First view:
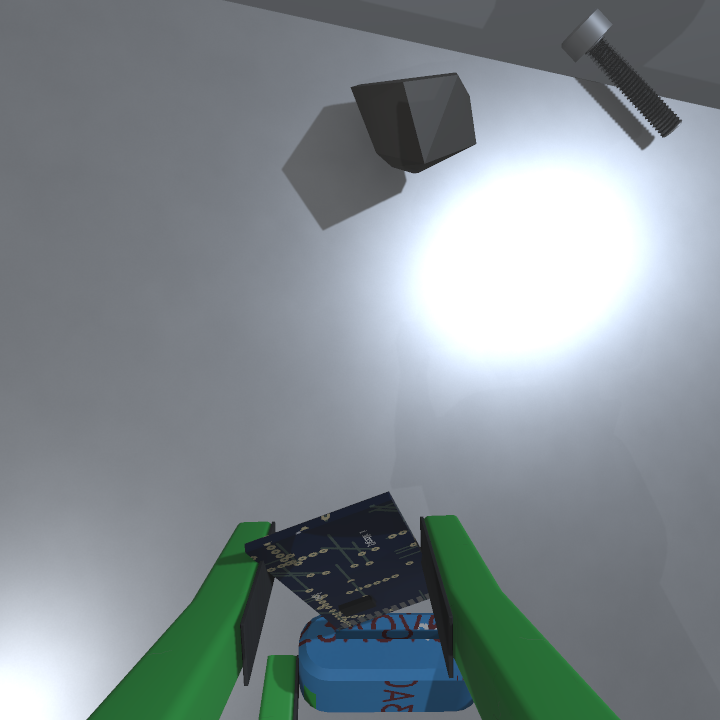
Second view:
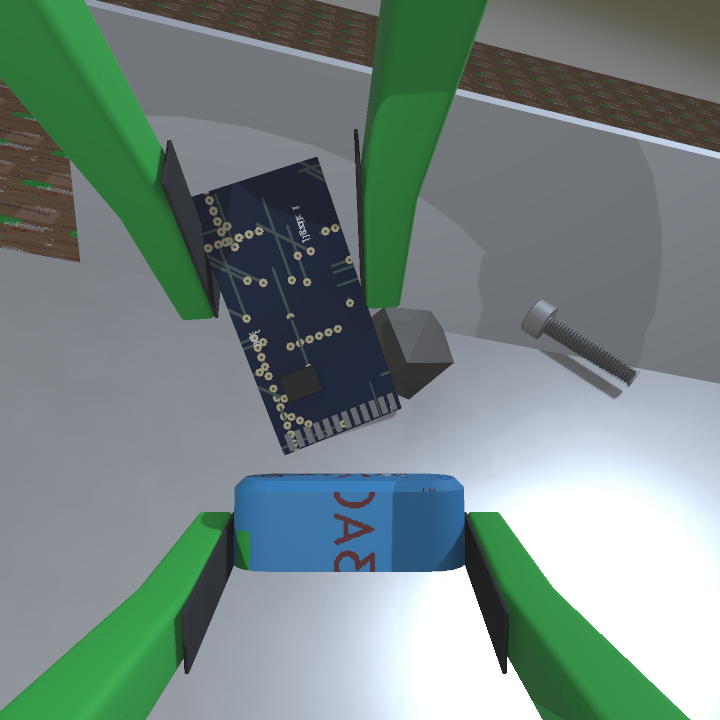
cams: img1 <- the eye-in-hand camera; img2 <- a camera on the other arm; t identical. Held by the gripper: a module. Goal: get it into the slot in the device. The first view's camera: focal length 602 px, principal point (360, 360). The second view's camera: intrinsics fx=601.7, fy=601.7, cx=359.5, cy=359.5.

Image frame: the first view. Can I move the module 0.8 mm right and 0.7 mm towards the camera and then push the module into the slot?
Not yet. Tilt the module's rear end 15° right and 21° away from the camera, pivoting on its tip. Twist it 10° clockwise, as seen from its rear end. Then make that move, and slide it straight in.

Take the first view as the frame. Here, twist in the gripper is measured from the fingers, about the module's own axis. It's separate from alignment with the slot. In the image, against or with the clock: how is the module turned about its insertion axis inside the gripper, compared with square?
against the clock
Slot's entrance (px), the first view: (391, 634)
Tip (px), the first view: (390, 608)
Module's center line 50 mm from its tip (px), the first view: (320, 525)
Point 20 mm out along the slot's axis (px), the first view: (398, 582)
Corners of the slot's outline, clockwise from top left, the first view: (335, 629), (445, 629), (447, 638), (335, 639)
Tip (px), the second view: (343, 431)
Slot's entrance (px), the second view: (346, 476)
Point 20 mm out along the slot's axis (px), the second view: (346, 376)
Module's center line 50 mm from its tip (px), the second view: (255, 187)
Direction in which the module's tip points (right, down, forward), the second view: [0.32, 0.92, 0.21]
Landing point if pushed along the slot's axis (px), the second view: (343, 475)
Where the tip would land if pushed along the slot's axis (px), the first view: (388, 631)

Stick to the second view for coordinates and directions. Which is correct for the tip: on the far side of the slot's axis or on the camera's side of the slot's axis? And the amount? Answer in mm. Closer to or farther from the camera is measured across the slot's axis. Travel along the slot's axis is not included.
Far side, 0.8 mm

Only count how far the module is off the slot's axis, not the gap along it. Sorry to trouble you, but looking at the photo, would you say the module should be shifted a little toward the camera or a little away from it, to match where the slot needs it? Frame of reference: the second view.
toward

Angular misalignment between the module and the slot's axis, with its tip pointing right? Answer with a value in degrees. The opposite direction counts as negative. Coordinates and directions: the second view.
19
